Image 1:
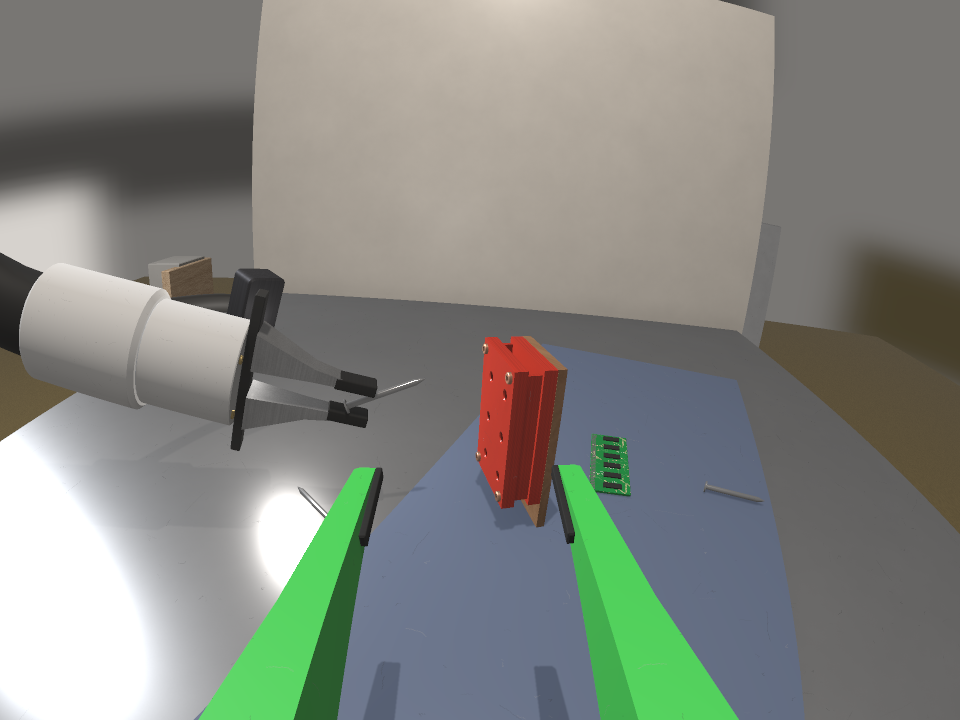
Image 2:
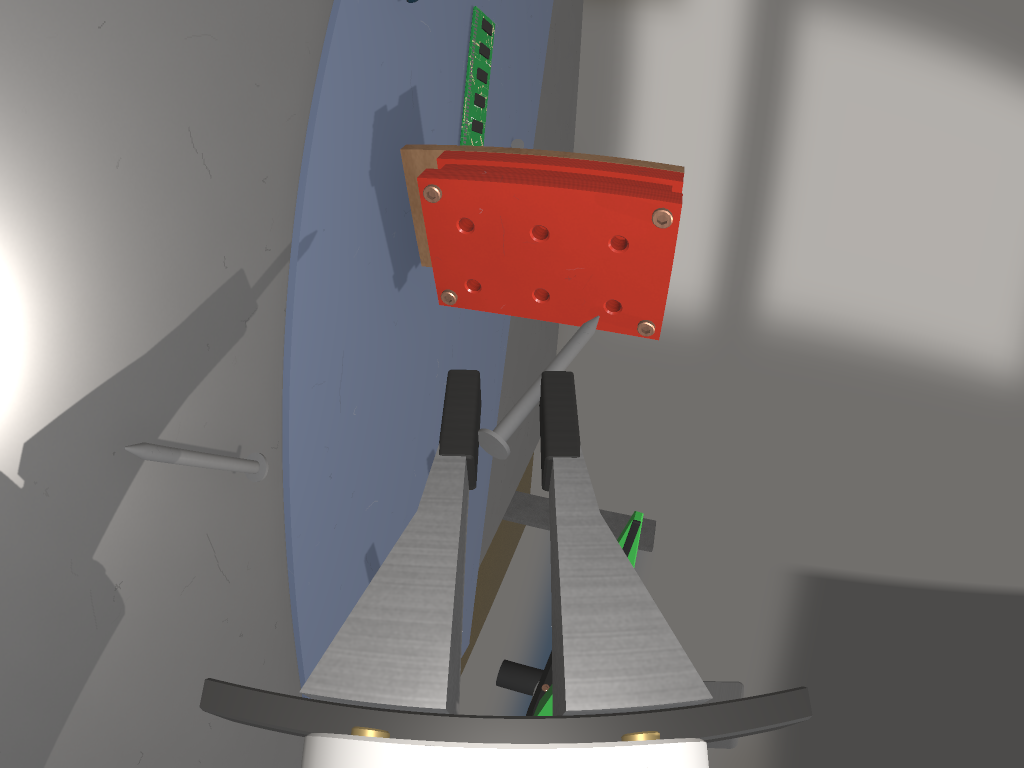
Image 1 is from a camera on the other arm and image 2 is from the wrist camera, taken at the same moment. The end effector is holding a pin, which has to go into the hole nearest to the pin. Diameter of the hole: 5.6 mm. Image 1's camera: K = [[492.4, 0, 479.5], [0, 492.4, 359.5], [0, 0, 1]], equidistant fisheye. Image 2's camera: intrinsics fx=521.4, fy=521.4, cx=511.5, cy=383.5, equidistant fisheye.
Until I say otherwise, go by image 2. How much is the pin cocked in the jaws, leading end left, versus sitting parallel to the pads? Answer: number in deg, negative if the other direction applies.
-34
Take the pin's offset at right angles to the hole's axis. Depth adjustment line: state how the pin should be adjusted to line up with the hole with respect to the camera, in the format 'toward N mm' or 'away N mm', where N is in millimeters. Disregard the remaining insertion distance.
away 1.3 mm
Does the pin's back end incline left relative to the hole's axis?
Yes
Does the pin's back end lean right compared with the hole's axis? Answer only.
No
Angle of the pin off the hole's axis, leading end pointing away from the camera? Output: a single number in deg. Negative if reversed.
-4
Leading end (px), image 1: (425, 378)
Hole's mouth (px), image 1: (491, 376)
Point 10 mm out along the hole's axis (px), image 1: (475, 377)
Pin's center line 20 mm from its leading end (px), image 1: (392, 390)
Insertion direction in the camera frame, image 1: [0.96, -0.04, 0.26]
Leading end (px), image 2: (598, 316)
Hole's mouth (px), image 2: (618, 244)
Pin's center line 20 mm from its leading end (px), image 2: (560, 362)
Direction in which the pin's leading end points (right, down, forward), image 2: [0.56, -0.64, 0.52]
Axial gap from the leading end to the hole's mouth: 39.5 mm
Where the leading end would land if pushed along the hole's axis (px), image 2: (618, 240)
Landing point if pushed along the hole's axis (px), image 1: (490, 375)
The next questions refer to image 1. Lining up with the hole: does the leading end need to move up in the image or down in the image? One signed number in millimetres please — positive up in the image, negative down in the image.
-0.5
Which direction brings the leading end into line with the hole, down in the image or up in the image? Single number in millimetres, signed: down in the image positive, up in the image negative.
0.5
